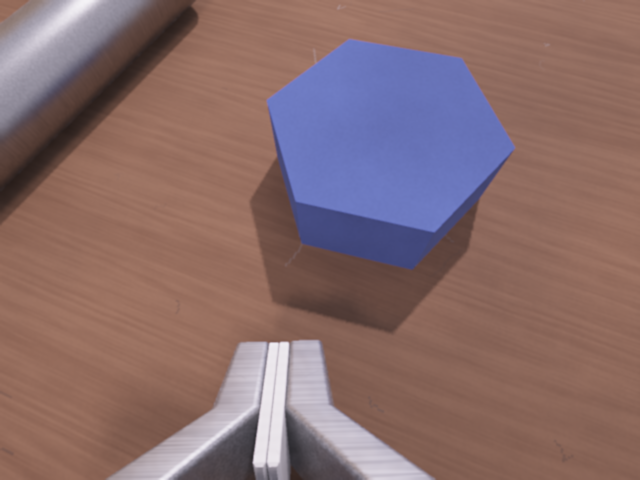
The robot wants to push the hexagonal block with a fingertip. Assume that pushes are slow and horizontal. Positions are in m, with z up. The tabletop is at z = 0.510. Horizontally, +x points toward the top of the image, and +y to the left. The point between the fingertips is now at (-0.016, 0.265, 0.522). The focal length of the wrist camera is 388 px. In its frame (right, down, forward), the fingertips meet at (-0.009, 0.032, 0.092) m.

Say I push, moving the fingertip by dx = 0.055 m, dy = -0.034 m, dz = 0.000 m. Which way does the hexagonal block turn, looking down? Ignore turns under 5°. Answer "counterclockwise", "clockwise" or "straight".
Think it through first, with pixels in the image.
The push goes from (282, 373) to (405, 177).
In the image, it goes mostly up.
The center of mass is at (380, 152).
The push's line passes right of the center of mass.
Pushing up, right of the center of mass, turns it counterclockwise.
Answer: counterclockwise

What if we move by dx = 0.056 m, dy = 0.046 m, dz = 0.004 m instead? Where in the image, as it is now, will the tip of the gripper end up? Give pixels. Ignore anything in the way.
(130, 168)

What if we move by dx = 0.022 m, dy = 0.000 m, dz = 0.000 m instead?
(285, 285)

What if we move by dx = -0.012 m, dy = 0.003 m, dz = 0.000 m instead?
(266, 427)
